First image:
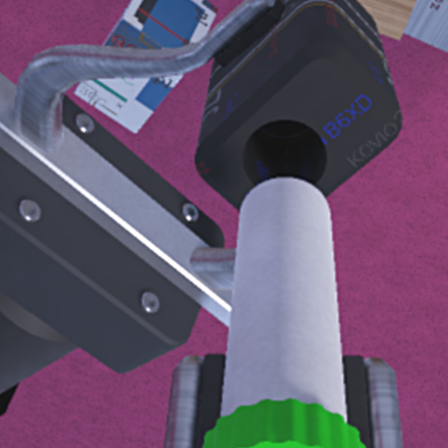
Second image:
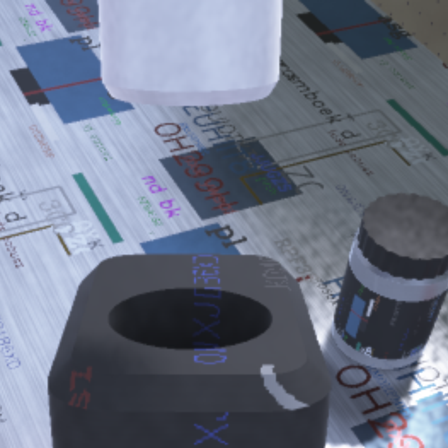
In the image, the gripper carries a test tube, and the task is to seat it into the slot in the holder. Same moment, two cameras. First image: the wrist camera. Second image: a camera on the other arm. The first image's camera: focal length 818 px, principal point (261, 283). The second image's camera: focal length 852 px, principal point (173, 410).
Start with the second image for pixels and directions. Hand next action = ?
It's lined up and straight, so slide it straight in.
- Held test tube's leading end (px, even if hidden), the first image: (284, 214)
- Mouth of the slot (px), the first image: (284, 159)
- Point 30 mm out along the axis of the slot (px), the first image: (285, 265)
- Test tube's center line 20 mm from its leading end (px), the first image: (284, 298)
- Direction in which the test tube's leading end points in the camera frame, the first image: [0.03, -0.58, 0.81]
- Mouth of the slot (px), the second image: (190, 316)
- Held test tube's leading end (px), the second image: (190, 93)
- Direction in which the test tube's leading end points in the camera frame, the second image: [0.01, 0.88, 0.47]
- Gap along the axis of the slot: 17.3 mm
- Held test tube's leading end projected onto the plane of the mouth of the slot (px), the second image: (189, 316)
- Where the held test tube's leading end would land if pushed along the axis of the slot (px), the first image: (284, 158)
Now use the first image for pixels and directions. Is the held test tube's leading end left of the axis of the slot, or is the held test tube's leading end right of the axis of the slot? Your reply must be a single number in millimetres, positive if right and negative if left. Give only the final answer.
0.0
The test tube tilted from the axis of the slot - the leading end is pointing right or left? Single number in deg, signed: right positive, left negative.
0
